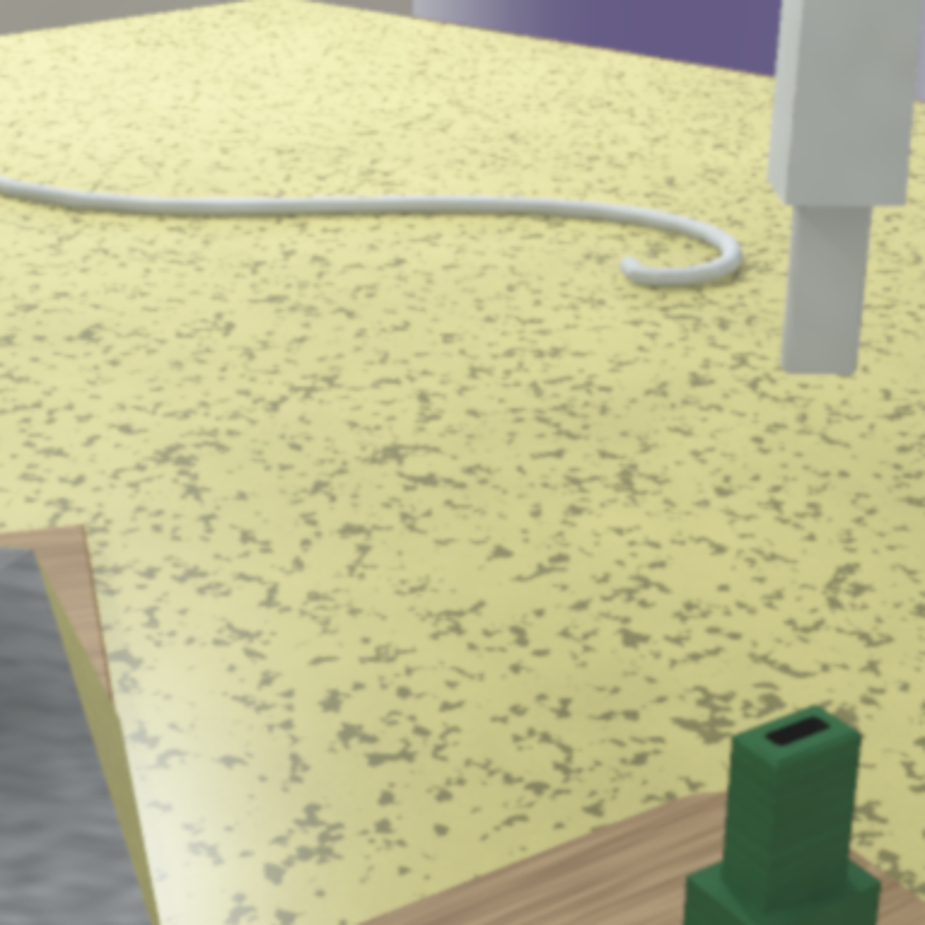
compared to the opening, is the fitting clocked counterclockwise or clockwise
clockwise

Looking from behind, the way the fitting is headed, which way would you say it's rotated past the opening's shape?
Clockwise.

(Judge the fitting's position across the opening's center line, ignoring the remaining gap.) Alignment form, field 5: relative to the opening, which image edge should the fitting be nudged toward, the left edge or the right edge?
Right edge

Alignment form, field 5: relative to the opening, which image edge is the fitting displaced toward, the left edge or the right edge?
Left edge

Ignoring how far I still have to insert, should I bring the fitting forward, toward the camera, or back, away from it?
I should bring it forward.

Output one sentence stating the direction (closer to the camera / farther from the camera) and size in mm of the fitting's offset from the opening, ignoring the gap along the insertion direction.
The fitting is 1 mm farther from the camera.
